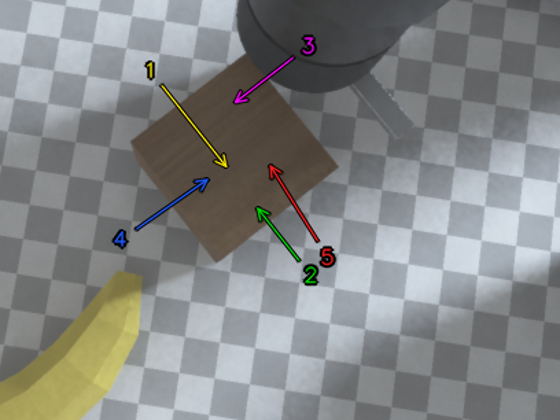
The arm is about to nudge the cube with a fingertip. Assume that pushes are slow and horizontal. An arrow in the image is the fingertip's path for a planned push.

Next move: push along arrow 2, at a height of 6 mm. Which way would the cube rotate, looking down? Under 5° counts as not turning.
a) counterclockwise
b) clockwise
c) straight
c

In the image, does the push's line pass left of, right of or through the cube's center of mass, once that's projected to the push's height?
Through it

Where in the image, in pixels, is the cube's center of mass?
(230, 163)
